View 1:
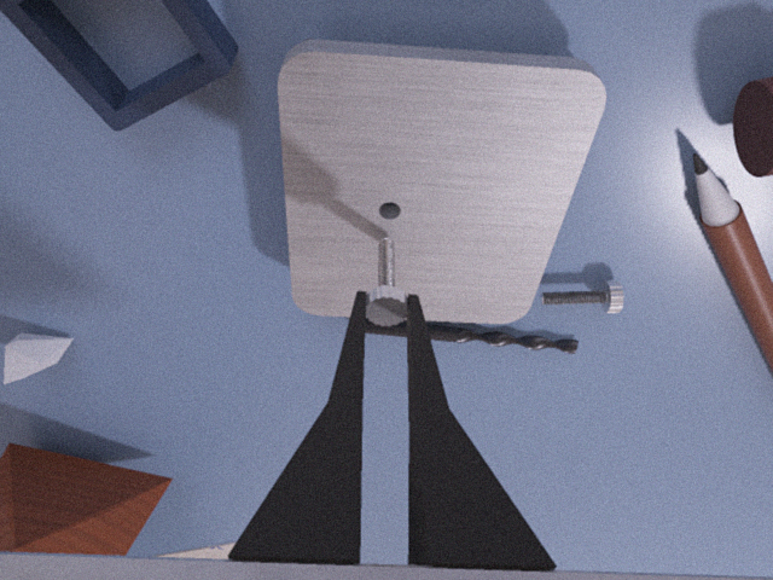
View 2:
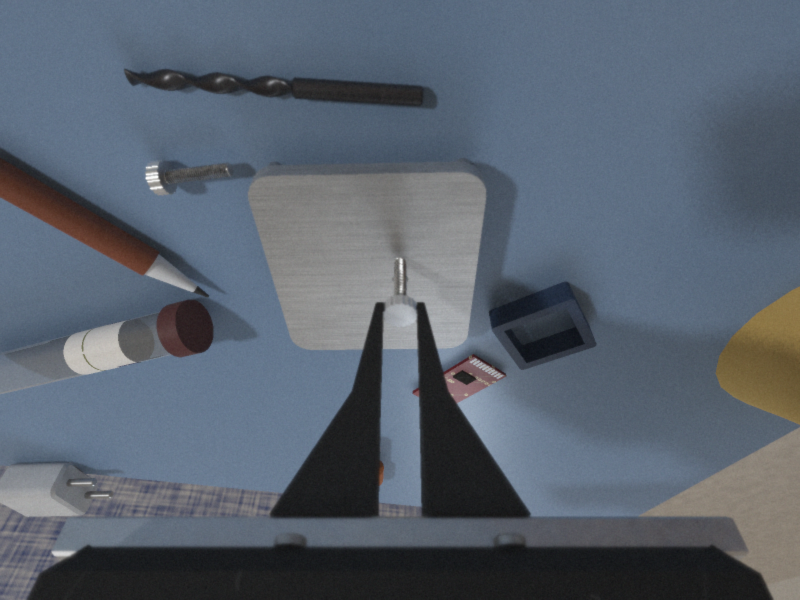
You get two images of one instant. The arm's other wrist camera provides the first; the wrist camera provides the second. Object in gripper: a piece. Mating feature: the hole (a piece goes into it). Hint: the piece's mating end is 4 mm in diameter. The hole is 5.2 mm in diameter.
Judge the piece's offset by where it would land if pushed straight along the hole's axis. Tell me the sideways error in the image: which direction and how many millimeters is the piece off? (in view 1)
Left, 0.8 mm
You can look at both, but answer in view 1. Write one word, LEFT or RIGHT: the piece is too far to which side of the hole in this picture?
LEFT
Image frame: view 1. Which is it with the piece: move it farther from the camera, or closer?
Move it closer to the camera, 8.8 mm.
